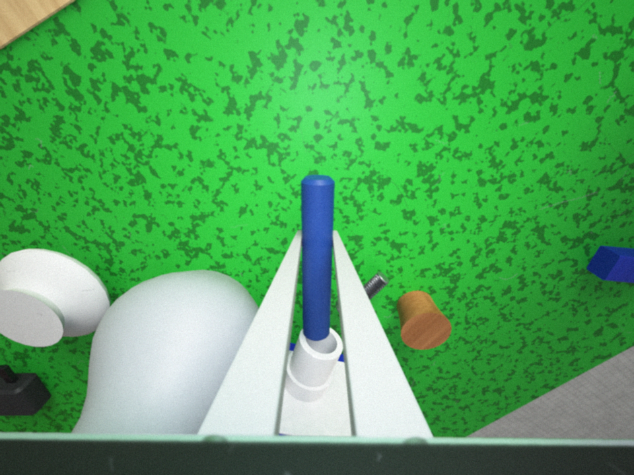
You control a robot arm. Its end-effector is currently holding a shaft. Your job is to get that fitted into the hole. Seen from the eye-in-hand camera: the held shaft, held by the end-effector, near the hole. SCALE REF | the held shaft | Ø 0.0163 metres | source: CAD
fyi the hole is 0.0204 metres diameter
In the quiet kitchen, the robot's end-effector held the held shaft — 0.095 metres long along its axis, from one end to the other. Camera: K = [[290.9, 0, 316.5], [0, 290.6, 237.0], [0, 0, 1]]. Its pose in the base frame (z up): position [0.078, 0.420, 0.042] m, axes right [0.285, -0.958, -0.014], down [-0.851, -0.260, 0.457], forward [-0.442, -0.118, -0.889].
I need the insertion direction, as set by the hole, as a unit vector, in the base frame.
[-1.00, 0.00, 0.00]
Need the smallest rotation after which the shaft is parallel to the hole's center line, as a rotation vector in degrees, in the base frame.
[0, -4, -16]
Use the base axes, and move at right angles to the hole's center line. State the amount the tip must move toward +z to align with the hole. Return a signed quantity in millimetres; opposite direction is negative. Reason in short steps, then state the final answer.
Move to the right ≈ 4.4 mm, along [0.00, -0.96, 0.28]
Move away from the viewer ≈ 0.7 mm, along [0.00, -0.28, -0.96]
z: 4.4 × 0.28 + 0.7 × -0.96 = 0.6 mm
So: 0.6
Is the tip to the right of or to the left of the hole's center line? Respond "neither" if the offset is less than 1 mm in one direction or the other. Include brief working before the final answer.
Tip at (316, 333), hole at (321, 340)
Gap along the axis ≈ 3.6 mm
Pushed straight in, it lands at (314, 337)
Its miss has a component of 7.3 px to the left
Scale that way ≈ 1.65 px/mm
Offset = 7.3 / 1.65 = 4.4 mm
So: left
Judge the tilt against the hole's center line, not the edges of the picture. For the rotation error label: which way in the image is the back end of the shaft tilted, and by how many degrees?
Left, 16°
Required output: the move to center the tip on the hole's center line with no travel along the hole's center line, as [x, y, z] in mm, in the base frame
[0.0, -4.4, 0.6]
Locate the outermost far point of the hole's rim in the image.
(325, 329)
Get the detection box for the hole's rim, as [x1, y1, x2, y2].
[305, 327, 337, 353]
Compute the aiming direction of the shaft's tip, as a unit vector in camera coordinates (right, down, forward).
[-0.01, 0.92, 0.40]
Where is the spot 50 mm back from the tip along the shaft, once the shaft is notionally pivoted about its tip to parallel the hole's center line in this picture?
(343, 267)
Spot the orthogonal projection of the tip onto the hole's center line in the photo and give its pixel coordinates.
(323, 336)
